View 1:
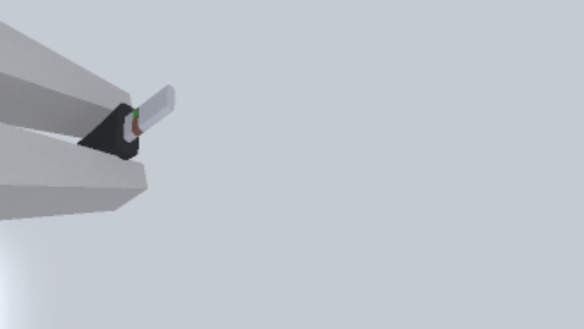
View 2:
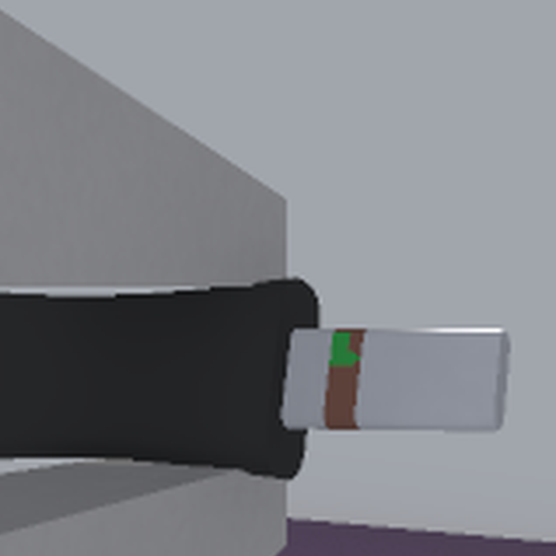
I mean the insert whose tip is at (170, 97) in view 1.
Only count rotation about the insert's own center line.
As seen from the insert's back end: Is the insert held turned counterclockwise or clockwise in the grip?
Counterclockwise
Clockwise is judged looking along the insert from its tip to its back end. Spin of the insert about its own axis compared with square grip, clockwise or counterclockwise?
Clockwise
